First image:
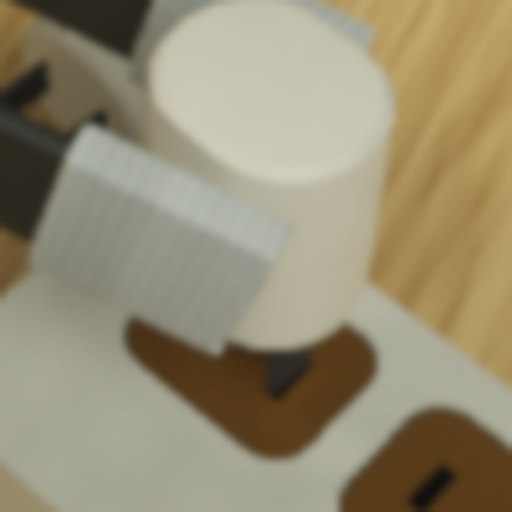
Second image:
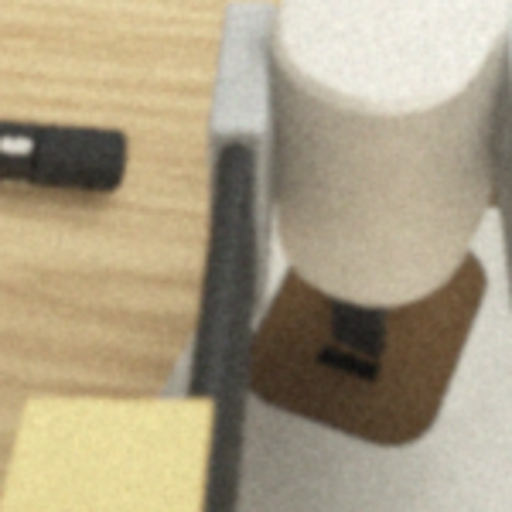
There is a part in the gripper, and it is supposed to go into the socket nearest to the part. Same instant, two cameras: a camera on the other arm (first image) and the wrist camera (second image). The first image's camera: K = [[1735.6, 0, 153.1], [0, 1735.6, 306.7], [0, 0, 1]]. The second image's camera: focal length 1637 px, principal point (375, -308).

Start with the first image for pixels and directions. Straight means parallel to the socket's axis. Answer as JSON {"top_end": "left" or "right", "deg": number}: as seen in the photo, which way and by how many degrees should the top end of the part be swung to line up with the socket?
{"top_end": "right", "deg": 3}
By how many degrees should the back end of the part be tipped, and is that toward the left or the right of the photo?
3°, toward the right.
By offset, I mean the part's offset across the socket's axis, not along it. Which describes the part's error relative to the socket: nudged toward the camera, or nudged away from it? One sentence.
It's nudged toward the camera.
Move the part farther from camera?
Yes
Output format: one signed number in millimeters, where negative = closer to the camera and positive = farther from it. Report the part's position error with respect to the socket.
-1.6
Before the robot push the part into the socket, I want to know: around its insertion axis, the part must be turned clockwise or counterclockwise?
Counterclockwise
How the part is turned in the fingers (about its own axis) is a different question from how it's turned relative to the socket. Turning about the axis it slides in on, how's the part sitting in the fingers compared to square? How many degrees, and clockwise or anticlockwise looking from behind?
26 degrees clockwise
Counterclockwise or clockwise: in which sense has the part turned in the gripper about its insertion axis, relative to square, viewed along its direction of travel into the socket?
Clockwise
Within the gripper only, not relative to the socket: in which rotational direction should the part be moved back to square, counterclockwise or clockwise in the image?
Counterclockwise
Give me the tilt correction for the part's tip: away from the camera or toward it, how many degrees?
Away from the camera, 2°
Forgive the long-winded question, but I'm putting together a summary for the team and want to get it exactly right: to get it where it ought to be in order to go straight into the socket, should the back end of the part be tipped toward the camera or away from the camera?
Toward
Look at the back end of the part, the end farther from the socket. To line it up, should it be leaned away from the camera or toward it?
Toward it
